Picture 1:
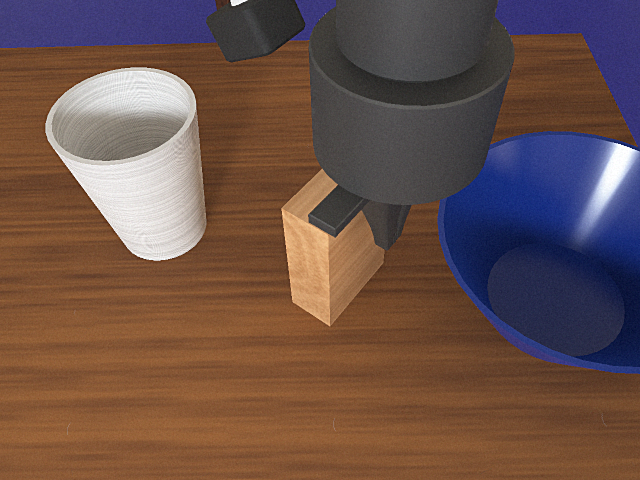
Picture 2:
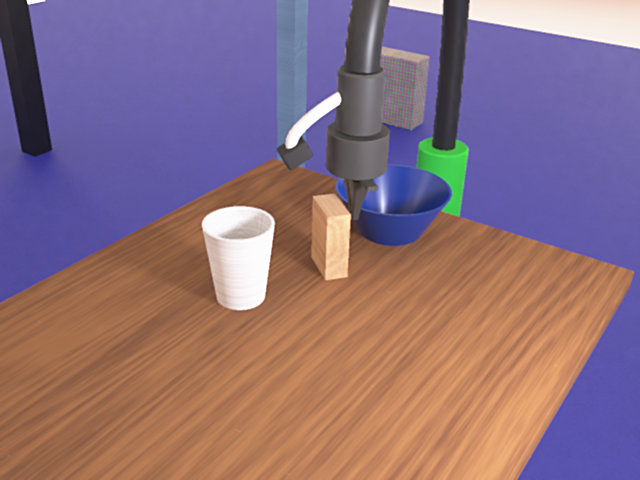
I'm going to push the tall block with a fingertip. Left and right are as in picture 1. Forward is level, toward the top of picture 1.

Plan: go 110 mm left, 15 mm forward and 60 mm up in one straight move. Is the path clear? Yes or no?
No
